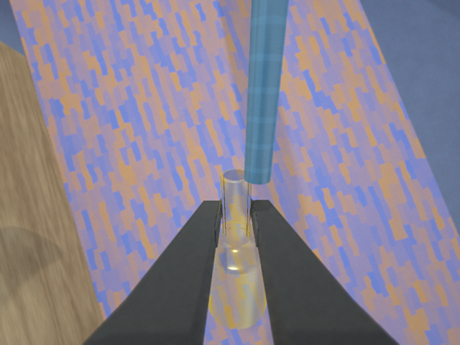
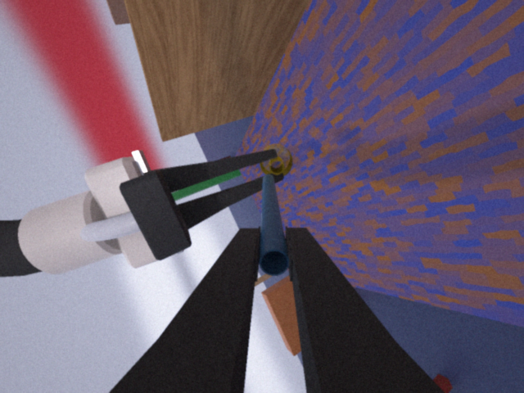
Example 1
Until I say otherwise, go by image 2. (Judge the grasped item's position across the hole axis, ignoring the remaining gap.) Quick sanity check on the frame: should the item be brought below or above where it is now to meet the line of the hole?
Above
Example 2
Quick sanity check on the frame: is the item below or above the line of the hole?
Below
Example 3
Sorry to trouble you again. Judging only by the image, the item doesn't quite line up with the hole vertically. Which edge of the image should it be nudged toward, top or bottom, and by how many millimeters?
Top, 9.8 mm
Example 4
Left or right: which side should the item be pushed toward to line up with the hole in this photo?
right
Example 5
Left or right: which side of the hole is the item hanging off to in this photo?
left
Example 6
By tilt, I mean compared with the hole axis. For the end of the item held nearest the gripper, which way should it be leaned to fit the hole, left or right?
left
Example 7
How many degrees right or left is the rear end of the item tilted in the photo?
2° right.
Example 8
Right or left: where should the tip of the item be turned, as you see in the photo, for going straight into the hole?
right
